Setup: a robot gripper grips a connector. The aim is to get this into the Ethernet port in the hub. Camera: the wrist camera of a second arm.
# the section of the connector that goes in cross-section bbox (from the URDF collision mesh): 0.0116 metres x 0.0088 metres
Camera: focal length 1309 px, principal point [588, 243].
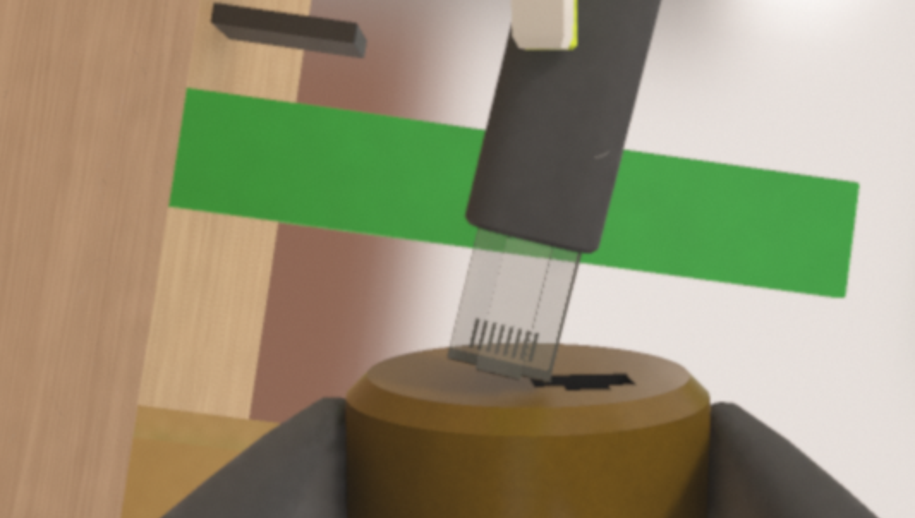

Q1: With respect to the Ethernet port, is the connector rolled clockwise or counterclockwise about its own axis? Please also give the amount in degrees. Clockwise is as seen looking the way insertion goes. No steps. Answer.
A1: clockwise, 7°
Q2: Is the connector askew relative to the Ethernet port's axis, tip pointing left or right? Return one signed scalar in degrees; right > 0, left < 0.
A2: -13
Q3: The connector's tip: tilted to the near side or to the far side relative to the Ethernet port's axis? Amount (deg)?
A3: far side, 1°
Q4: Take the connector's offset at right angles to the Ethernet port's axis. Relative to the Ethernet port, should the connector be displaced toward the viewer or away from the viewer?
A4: Away from the viewer
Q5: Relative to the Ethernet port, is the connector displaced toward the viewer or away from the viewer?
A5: Toward the viewer
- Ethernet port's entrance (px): [581, 380]
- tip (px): [498, 365]
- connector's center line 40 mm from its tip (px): [585, 14]
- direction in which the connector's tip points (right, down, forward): [-0.24, 0.96, 0.11]
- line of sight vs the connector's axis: 78°
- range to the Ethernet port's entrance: 15.3 cm
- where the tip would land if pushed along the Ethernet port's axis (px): [498, 387]
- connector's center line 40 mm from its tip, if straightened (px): [500, 4]
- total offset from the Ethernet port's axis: 10.4 mm
